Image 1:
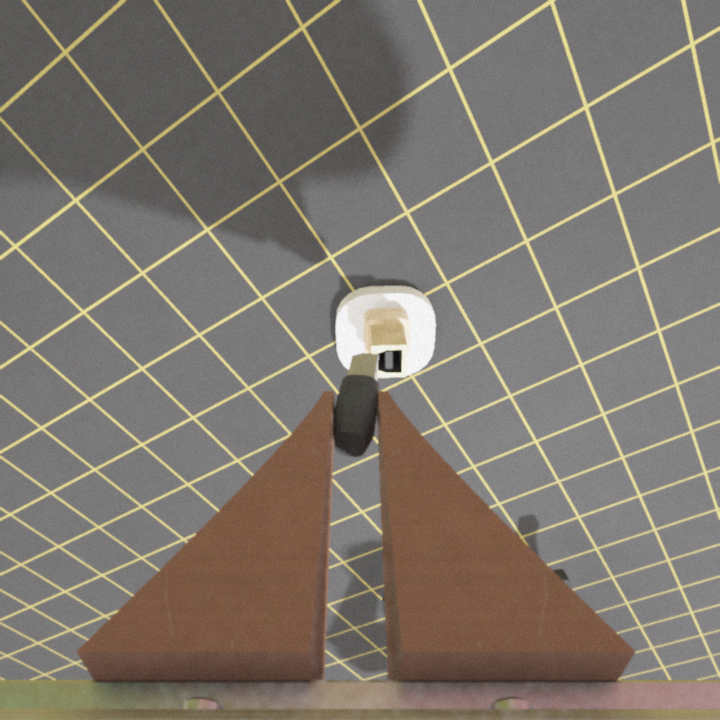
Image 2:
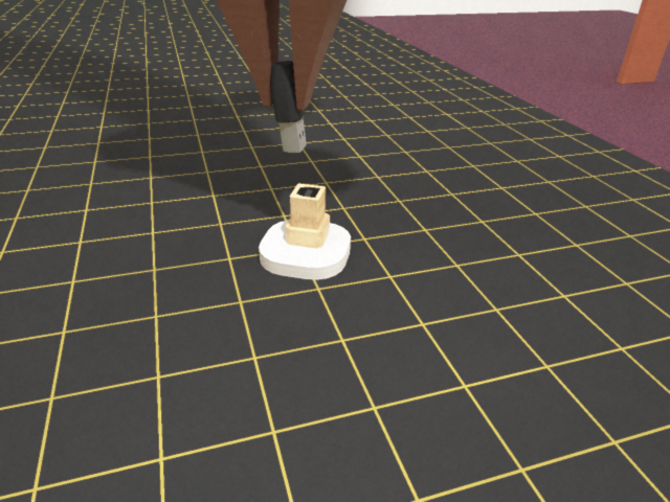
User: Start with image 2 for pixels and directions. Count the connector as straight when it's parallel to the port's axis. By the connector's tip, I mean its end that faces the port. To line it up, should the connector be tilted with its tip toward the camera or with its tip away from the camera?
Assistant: Tilt it 2° with its tip away from the camera.
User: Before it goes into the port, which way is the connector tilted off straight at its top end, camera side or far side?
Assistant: Far side
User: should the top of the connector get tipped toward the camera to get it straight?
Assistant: yes
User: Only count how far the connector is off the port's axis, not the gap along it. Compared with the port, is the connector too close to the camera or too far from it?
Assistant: Too far
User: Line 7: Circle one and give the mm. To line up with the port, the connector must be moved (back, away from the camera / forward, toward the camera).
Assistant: Forward, toward the camera, 10.1 mm
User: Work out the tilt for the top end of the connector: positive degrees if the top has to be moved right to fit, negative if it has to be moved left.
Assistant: +7°
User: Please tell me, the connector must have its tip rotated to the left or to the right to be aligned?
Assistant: To the left.
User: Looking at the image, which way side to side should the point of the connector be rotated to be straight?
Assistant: Left
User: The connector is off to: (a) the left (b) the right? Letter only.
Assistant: a
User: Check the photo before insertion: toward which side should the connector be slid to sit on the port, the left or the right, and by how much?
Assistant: The right, 5.0 mm
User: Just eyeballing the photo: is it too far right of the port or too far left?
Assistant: It's too far left.
